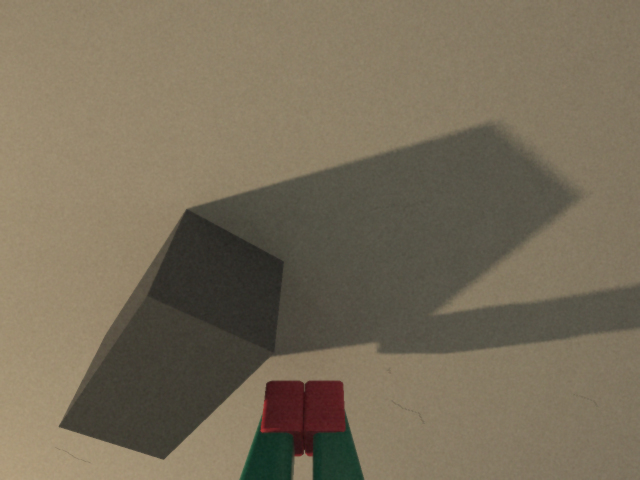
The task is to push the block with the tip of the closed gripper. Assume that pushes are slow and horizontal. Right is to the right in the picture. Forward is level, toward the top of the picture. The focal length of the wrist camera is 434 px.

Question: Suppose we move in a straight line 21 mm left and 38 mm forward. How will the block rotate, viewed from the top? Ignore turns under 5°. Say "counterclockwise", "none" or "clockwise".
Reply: counterclockwise
